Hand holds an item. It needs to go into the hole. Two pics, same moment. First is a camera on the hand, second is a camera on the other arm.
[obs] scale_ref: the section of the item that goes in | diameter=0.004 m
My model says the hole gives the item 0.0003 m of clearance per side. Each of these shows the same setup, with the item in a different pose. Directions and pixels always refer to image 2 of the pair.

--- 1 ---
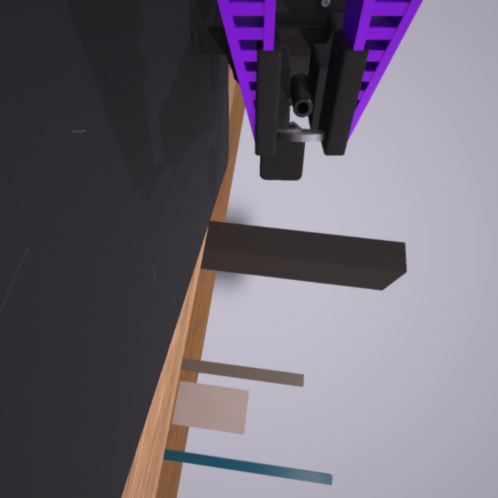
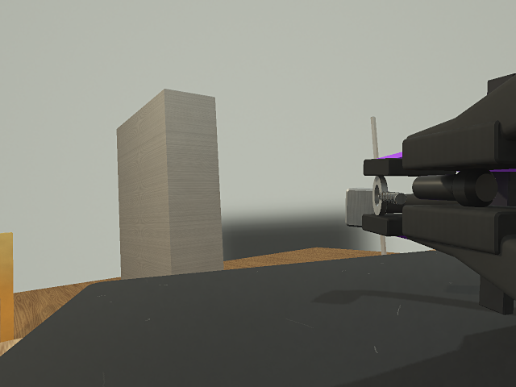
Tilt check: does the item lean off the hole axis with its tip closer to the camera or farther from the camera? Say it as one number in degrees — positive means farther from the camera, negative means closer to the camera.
-20
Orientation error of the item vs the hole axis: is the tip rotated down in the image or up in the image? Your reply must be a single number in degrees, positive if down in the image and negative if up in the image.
1
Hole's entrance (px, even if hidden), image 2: (421, 187)

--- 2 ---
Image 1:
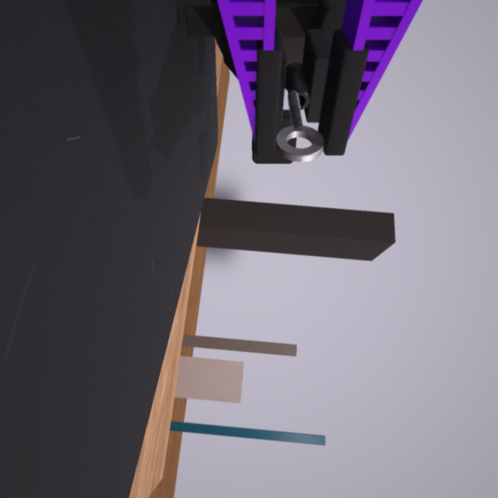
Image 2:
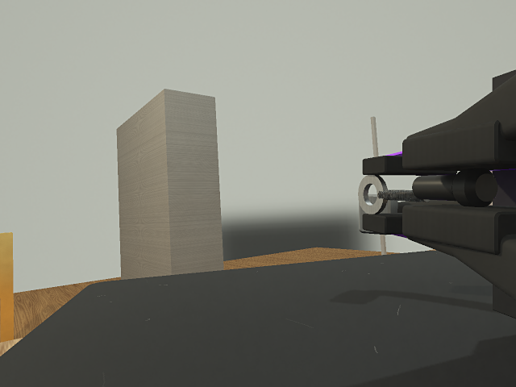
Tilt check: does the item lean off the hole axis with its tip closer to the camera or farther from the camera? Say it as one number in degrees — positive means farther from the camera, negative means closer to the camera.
5
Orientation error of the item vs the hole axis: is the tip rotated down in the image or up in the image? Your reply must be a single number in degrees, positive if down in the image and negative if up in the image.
0
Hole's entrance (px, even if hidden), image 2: (421, 187)

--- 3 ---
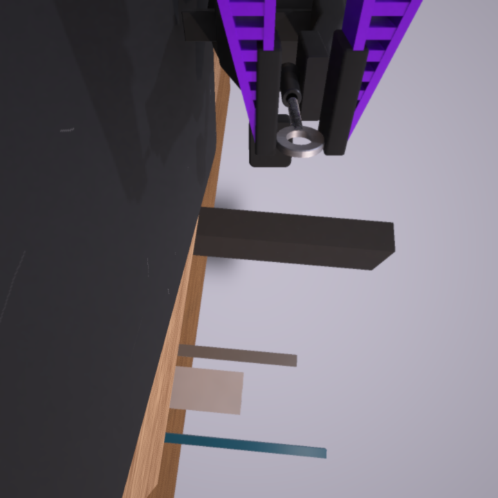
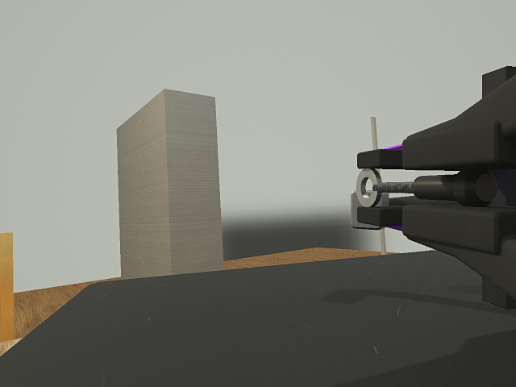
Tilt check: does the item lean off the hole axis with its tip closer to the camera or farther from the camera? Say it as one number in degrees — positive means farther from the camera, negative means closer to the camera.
0
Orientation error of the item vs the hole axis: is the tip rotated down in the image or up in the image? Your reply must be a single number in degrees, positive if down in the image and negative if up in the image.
0
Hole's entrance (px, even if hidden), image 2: (421, 187)

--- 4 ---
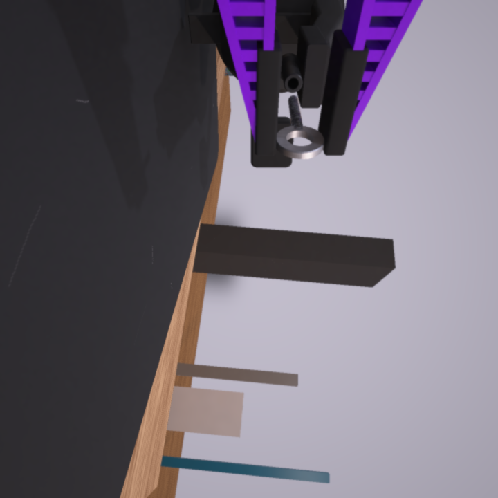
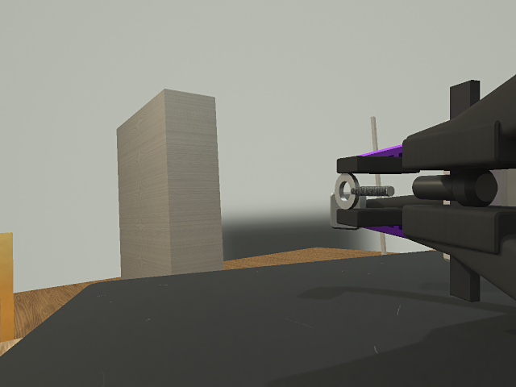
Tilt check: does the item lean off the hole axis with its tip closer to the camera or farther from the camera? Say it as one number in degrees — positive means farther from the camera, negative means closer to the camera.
5
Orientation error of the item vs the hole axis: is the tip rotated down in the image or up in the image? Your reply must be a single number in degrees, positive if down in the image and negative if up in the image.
-1
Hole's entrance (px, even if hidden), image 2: (421, 187)

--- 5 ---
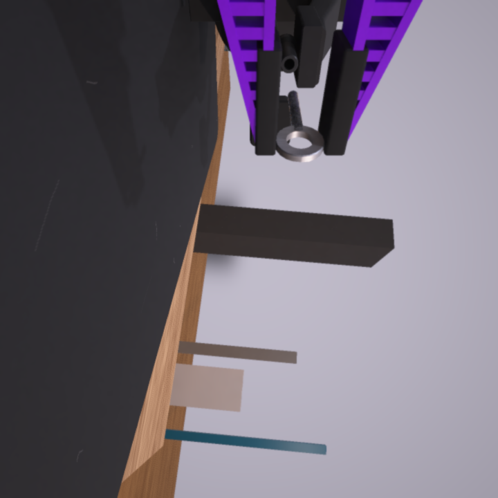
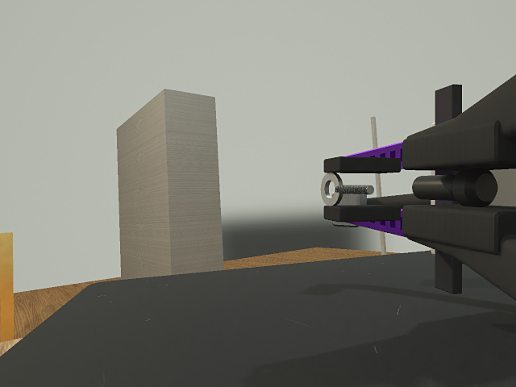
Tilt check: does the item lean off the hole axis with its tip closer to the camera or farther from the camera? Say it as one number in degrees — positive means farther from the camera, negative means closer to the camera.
7
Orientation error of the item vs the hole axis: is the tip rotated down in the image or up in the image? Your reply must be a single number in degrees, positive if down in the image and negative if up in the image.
0
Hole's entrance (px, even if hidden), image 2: (421, 187)
